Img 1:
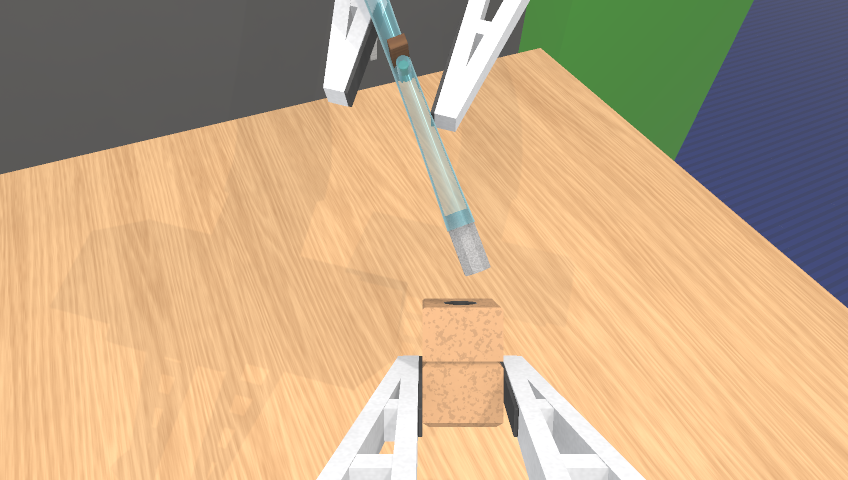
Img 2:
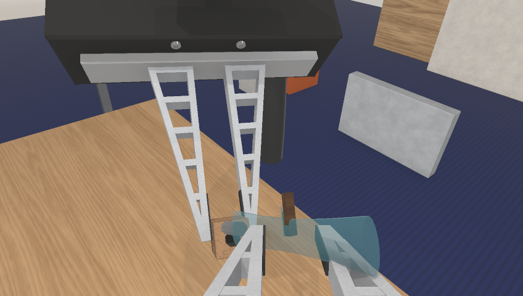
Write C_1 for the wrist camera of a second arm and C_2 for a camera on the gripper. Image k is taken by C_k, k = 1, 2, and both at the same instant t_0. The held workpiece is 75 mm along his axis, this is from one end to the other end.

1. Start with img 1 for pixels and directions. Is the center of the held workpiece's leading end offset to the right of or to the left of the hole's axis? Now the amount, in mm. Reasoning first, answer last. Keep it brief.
Tip at [477, 271], hole at [460, 302]
Gap along the axis ≈ 7.0 mm
Pushed straight in, it lands at [477, 306]
Its miss has a component of 17.5 px to the right
Scale that way ≈ 4.88 px/mm
Offset = 17.5 / 4.88 = 3.6 mm
So: right, 3.6 mm
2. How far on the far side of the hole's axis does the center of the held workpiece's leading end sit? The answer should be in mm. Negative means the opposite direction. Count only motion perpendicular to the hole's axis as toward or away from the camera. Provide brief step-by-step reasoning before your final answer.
Tip at [477, 271], hole at [460, 302]
Gap along the axis ≈ 7.0 mm
Pushed straight in, it lands at [477, 306]
Its miss has a component of 3.7 px nearer to the camera
Scale that way ≈ 0.62 px/mm
Offset = 3.7 / 0.62 = 6.0 mm
So: -6.0
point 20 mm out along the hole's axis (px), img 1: [460, 208]
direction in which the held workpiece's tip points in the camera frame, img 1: [0.35, 0.94, -0.01]
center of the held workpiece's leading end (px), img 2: [226, 227]
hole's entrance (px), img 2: [232, 238]
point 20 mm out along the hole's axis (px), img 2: [240, 245]
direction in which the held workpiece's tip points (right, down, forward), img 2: [-0.56, 0.13, 0.82]
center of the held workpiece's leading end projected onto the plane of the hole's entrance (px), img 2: [224, 225]
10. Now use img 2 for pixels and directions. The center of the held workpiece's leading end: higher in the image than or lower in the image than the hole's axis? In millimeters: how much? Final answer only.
higher, 5.8 mm
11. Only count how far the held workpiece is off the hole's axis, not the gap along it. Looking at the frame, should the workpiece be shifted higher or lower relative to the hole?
Lower
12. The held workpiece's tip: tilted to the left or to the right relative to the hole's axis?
left
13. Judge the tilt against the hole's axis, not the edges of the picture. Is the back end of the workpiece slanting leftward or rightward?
It slants rightward.
